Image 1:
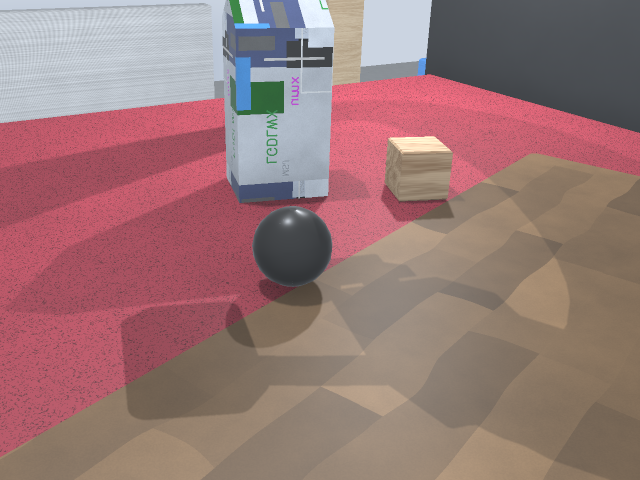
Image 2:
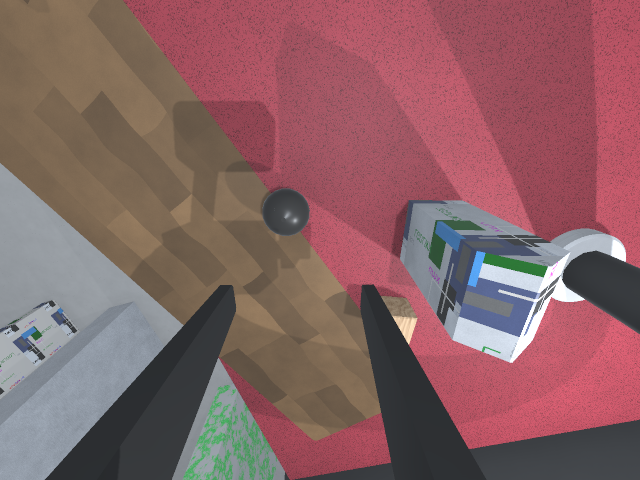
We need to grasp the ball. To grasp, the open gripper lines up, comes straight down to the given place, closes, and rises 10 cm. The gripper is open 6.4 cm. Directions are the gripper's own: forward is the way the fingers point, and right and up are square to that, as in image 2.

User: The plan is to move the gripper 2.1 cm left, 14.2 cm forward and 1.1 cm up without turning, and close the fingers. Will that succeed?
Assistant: Yes.

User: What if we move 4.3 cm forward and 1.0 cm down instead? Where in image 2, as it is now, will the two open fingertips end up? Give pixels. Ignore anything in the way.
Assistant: (255, 272) and (350, 271)

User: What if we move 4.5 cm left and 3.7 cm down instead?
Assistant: (162, 352) and (276, 351)

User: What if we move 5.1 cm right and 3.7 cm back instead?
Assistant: (342, 354) and (511, 353)

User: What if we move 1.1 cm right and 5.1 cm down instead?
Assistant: (265, 369) and (374, 369)
